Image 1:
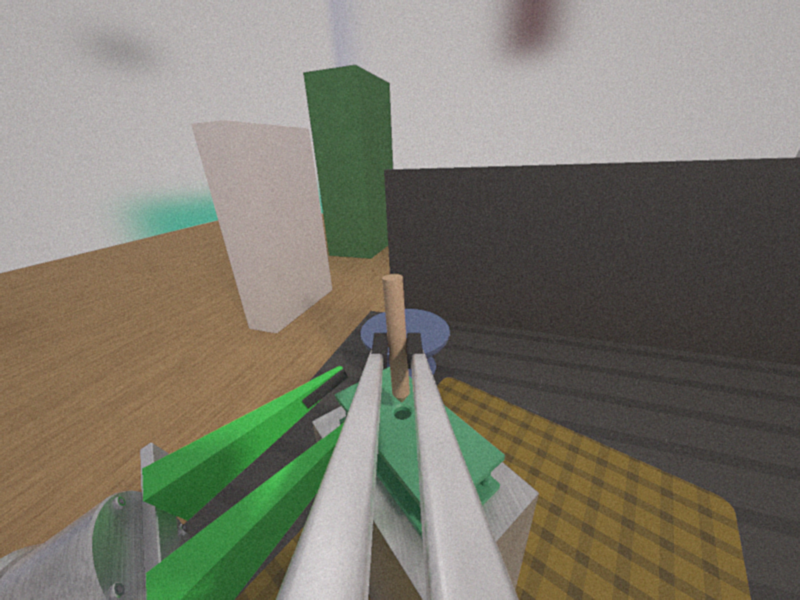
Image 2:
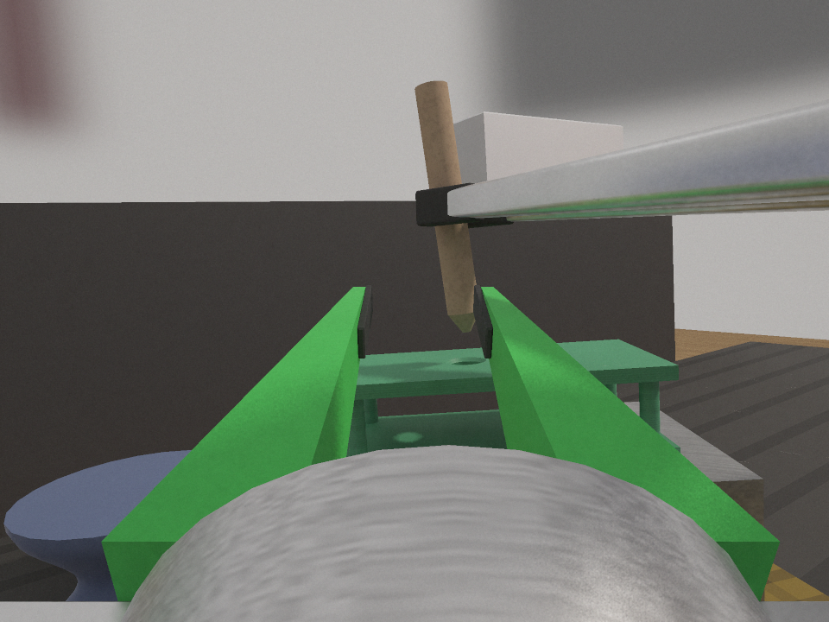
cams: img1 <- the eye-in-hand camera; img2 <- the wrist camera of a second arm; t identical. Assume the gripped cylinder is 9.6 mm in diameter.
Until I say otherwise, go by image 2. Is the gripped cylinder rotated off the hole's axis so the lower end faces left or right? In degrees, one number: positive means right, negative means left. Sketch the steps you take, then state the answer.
Lower end at [466, 331]
50 mm back along its center line: [441, 161]
If it were straight, that would be at [456, 159]
The difference has a component of 14.7 px left
At about 3.48 px/mm, that's 14.7 / 3.48 = 4.2 mm
Its back end leans asin(4.2 / 50) = 5° that way, so its lower end points right
So: 5
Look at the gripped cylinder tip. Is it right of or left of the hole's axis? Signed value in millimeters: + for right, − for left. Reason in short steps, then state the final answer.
Lower end at [466, 331], hole at [466, 361]
Gap along the axis ≈ 8.8 mm
Pushed straight in, it lands at [468, 361]
Its miss has a component of 2.2 px right
Scale that way ≈ 3.38 px/mm
Offset = 2.2 / 3.38 = 0.7 mm
So: 0.7
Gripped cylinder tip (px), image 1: [401, 400]
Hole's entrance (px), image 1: [402, 411]
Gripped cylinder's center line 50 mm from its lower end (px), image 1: [395, 318]
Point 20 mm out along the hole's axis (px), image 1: [400, 384]
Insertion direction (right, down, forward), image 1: [0.04, 0.91, 0.42]
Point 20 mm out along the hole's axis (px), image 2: [462, 294]
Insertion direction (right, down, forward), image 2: [0.07, 0.99, 0.10]
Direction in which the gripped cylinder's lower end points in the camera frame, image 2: [0.15, 0.99, 0.07]
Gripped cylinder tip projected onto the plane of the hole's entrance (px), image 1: [402, 412]
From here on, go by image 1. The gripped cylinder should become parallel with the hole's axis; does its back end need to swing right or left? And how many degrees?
Right, 1°
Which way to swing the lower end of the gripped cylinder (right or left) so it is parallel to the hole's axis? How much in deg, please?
Left, 1°
